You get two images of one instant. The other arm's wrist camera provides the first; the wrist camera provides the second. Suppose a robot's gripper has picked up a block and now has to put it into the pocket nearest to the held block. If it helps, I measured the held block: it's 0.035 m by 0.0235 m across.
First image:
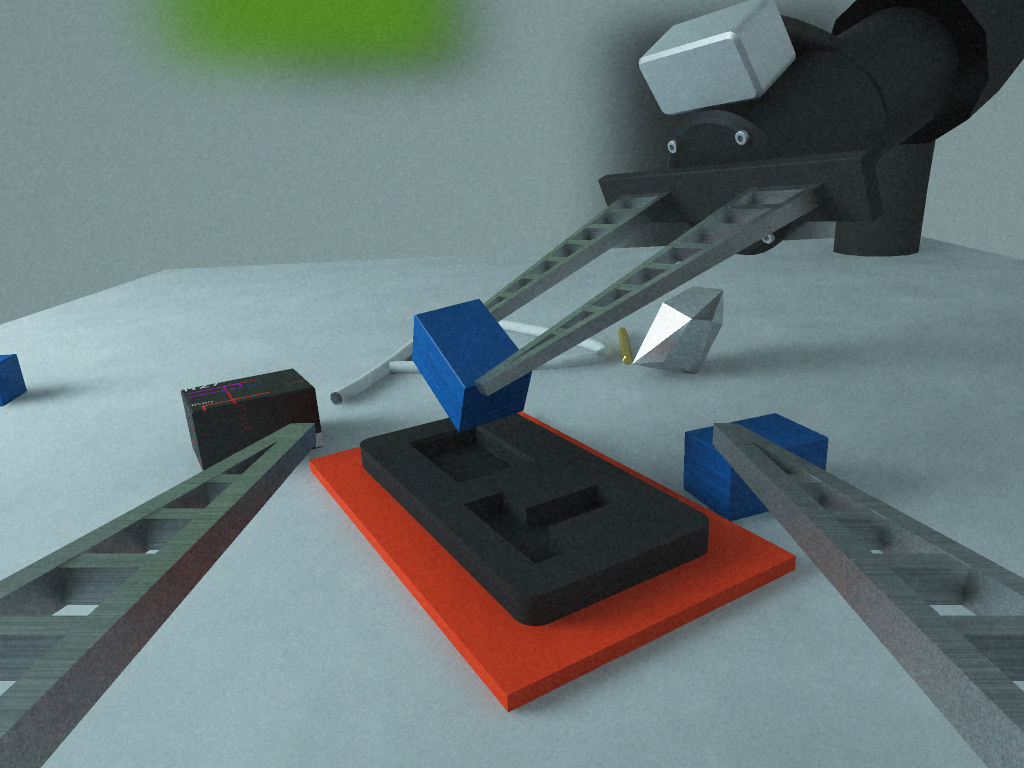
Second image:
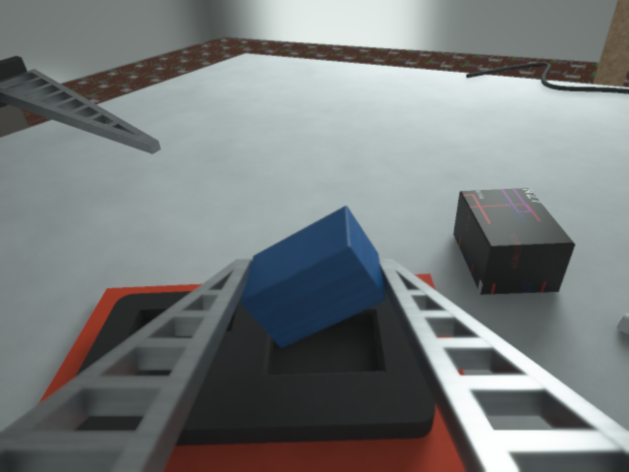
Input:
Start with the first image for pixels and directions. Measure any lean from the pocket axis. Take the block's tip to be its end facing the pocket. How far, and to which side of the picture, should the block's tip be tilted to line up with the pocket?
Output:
8° to the right

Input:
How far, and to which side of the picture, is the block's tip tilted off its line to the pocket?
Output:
8° to the left

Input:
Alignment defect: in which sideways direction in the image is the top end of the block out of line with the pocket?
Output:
Right

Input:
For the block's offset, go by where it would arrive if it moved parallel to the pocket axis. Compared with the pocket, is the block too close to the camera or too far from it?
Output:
Too far

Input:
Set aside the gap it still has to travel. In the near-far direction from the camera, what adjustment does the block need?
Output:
Move it nearer the camera.

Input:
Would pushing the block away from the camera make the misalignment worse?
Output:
Yes

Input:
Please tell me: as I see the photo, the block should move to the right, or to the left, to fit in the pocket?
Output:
To the left

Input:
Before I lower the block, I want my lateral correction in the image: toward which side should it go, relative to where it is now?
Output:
The left.

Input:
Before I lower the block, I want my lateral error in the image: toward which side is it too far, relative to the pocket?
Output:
The right.

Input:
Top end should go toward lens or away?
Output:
away

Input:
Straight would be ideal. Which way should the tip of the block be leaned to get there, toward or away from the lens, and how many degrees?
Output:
Toward the lens, 28°
